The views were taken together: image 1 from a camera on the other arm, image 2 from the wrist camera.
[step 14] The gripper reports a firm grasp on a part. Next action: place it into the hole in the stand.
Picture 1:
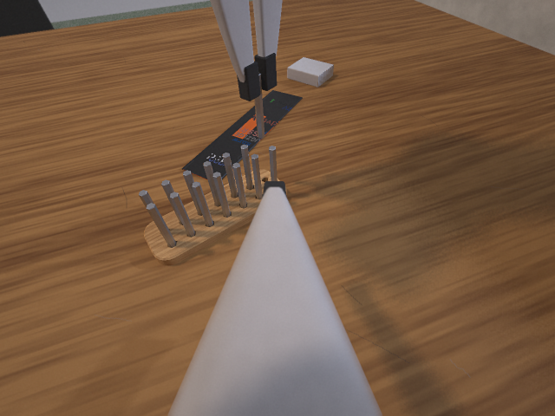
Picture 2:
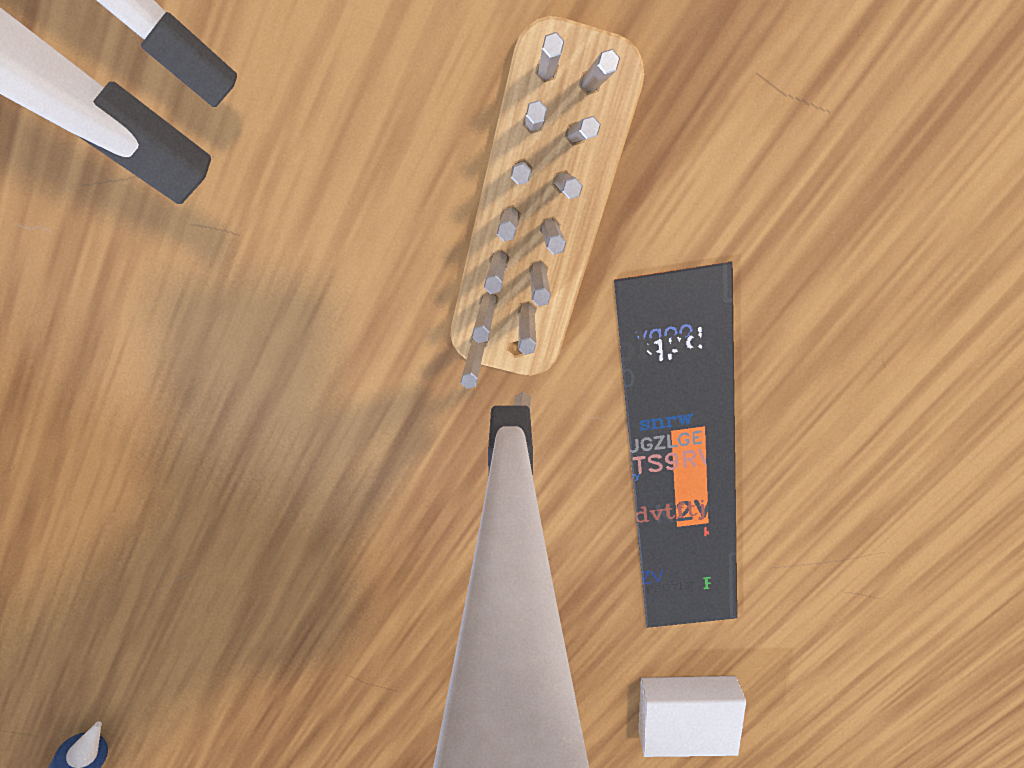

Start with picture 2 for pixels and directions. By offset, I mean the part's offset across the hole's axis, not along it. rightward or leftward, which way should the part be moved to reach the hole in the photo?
leftward
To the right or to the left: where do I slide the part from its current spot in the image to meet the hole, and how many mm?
To the left, 2 mm
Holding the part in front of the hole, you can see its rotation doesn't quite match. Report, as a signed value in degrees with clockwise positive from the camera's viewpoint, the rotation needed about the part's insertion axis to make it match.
+15 degrees
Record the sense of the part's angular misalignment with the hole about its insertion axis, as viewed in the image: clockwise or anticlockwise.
anticlockwise
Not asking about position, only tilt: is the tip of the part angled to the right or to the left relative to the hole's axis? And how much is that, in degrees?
3° right
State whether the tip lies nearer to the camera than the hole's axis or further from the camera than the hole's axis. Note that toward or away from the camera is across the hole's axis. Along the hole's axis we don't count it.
further
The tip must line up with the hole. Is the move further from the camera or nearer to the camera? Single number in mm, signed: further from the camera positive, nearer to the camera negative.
-2
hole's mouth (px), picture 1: (264, 179)
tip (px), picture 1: (261, 136)
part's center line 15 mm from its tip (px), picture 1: (259, 116)
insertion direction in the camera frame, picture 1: [0.04, 0.64, 0.77]
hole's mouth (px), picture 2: (516, 348)
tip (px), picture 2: (523, 399)
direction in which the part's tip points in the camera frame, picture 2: [0.07, -0.35, 0.93]
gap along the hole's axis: 35 mm
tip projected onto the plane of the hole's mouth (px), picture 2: (523, 356)
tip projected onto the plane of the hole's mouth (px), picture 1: (264, 176)
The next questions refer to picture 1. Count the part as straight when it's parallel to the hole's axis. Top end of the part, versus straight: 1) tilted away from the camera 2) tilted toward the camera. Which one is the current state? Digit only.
2
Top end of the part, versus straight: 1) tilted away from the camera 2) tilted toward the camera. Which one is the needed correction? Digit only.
1
